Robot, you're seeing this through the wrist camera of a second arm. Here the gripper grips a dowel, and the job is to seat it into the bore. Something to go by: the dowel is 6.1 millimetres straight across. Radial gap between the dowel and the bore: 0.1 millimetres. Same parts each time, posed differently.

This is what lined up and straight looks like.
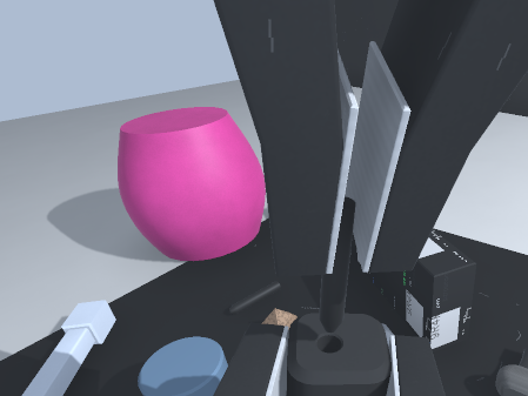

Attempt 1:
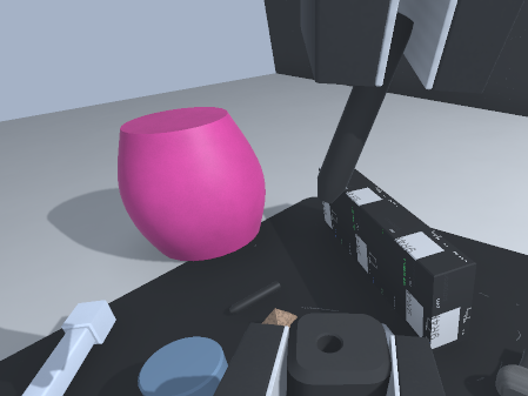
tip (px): (324, 200)

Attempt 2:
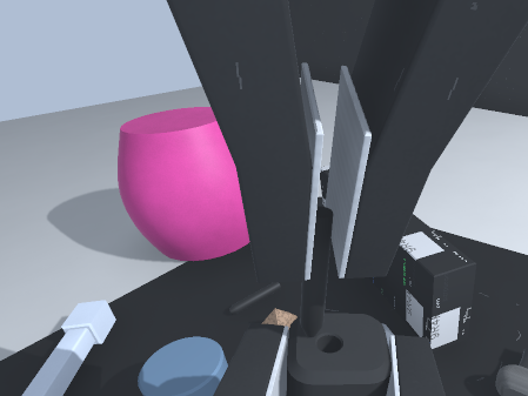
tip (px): (311, 333)
